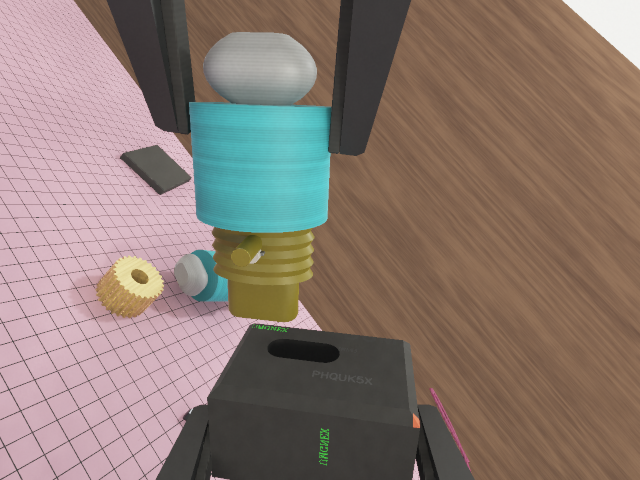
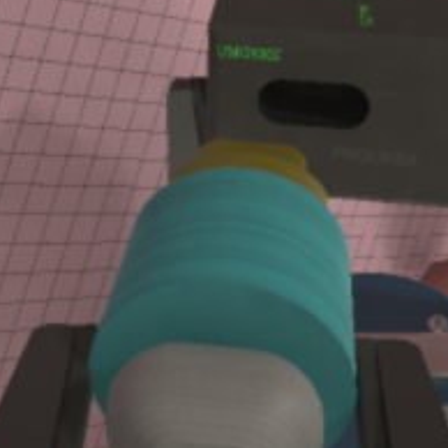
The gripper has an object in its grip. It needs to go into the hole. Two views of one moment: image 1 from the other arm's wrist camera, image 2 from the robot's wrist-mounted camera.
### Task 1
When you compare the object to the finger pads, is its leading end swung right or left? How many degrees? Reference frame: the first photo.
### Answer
Right, 4 deg
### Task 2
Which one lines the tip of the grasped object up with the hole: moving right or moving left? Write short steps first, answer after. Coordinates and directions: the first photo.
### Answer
Leading end at (263, 313), hole at (303, 350)
Gap along the axis ≈ 12.6 mm
Pushed straight in, it lands at (263, 356)
Its miss has a component of 39.5 px left
Scale that way ≈ 3.8 px/mm
Offset = 39.5 / 3.8 = 10.4 mm
Answer: Right
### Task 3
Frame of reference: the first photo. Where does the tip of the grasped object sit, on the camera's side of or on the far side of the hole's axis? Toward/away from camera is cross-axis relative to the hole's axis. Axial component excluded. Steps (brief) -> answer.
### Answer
The first photo: leading end at (263, 313), hole at (303, 350)
The second photo: leading end at (251, 159), hole at (313, 104)
Let g be the gap along the axis, d the offset away from the first photo's camera, and s the offset to the right in the first photo
s ≈ -10.4 mm
In the first photo it looks 8.7 mm out along the axis: 0.82 g + 0.57 d + 0.03 s = 8.7
In the second photo it looks 9.2 mm out along the axis: 0.43 g - 0.89 d - 0.16 s = 9.2
Solving: g = 12.6 mm, d = -2.4 mm
Answer: Camera's side
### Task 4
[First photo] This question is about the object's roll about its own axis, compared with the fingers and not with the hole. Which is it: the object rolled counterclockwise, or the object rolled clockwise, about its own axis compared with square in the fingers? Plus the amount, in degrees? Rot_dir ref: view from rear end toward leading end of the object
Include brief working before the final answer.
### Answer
Across its leading end, its midline runs from (231, 309) to (295, 316)
Square in the fingers, that would run from (231, 309) to (295, 316)
So it's rolled about 0°
Answer: 0 deg
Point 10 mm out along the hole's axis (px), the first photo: (304, 317)
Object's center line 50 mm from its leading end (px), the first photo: (261, 102)
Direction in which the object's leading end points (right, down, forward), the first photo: [-0.03, 0.95, 0.33]
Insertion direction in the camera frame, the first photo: [-0.03, 0.95, 0.33]
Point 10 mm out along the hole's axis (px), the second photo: (312, 131)
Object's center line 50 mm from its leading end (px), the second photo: (220, 385)
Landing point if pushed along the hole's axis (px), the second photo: (256, 124)
